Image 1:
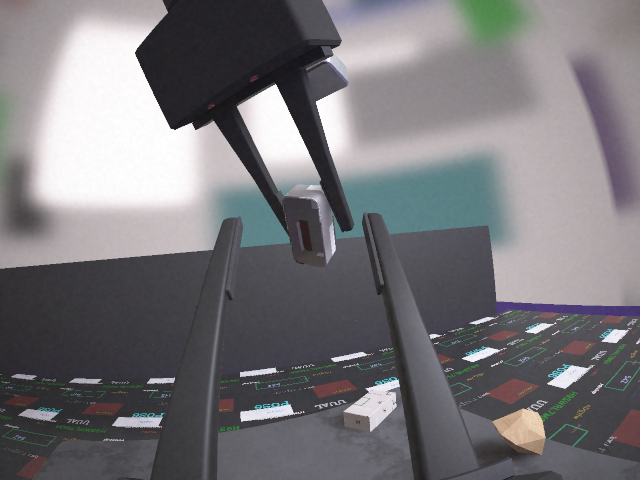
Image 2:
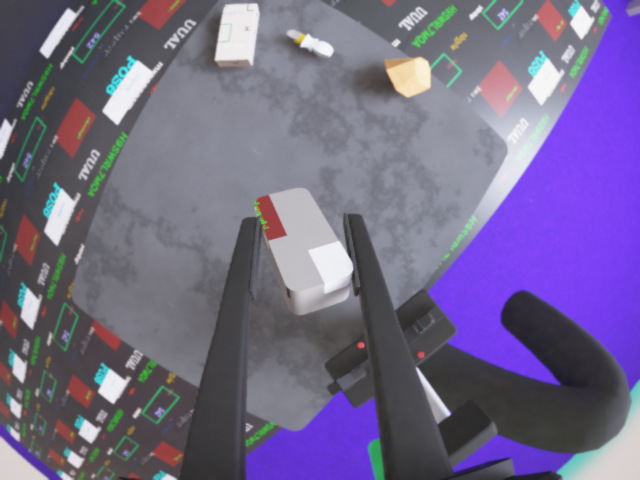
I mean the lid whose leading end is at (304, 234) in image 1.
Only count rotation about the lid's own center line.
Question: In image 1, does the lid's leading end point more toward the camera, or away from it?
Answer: toward

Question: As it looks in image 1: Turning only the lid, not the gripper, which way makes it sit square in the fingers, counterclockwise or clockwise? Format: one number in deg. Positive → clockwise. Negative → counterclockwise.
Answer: -19

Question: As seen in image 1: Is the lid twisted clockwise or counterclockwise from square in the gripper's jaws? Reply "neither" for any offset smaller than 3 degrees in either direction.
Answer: clockwise

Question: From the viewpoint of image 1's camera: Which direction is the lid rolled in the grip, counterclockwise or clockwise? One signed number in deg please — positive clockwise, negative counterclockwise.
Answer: +19
